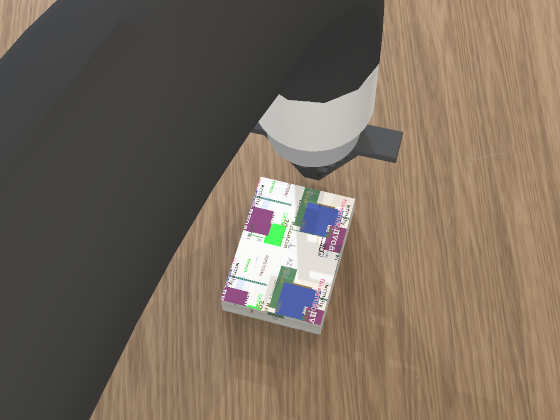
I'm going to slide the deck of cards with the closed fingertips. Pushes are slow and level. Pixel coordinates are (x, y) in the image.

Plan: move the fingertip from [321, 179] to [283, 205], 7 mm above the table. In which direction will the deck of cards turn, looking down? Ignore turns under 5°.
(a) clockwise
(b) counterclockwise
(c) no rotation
b
